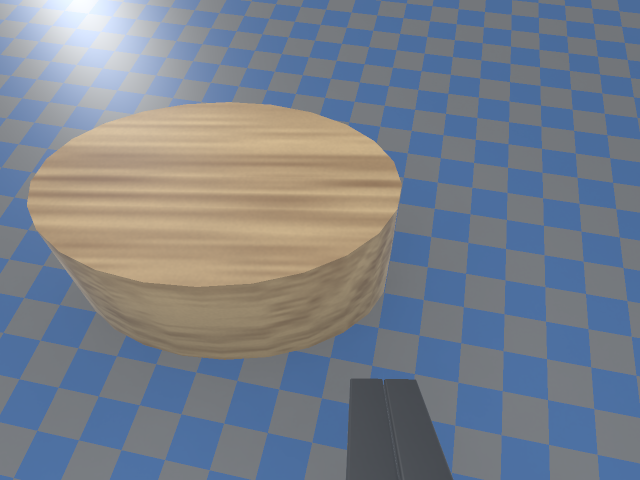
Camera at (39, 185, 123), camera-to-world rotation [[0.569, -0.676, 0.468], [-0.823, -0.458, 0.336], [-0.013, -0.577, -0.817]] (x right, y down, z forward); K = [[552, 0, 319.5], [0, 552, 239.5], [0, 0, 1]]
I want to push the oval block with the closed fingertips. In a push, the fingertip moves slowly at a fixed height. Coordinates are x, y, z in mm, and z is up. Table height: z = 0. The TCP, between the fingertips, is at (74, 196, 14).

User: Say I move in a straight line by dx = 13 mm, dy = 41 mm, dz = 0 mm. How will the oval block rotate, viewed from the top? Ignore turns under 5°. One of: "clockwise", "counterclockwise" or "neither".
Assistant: neither

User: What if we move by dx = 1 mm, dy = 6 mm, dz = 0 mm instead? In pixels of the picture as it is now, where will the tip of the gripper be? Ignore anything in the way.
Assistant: (358, 391)
